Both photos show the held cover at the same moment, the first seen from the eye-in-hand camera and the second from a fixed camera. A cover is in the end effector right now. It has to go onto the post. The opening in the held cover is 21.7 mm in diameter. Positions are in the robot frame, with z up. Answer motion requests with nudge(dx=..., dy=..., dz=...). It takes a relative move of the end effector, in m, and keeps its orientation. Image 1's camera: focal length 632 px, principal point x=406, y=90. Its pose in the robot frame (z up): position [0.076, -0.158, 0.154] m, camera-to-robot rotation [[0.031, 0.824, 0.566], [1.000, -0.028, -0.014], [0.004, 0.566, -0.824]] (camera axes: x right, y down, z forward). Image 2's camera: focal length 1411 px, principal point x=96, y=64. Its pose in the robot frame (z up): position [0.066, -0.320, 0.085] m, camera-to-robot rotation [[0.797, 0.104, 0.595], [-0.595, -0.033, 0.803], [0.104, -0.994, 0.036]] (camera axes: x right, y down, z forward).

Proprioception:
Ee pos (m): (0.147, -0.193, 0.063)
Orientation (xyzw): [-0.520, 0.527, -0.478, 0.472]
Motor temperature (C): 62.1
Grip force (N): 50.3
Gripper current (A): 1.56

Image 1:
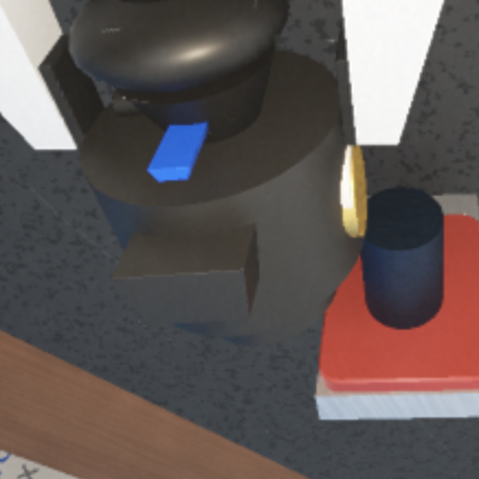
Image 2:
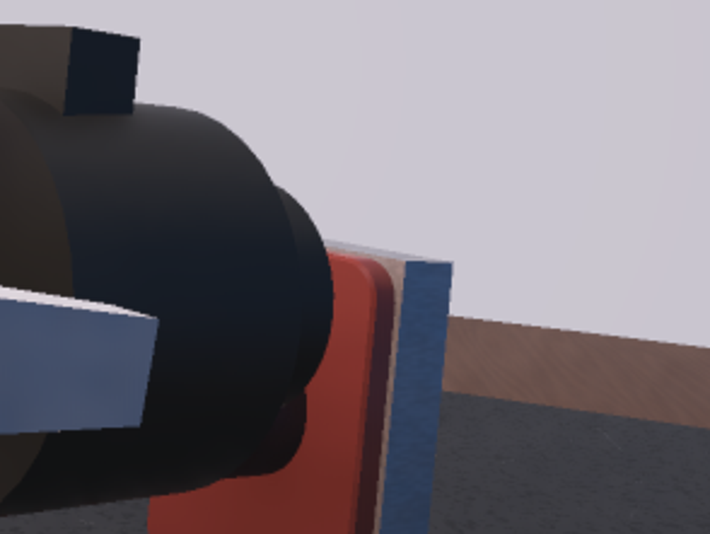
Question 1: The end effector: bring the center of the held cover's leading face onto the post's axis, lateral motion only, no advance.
nudge(dx=0.000, dy=0.028, dz=-0.021)
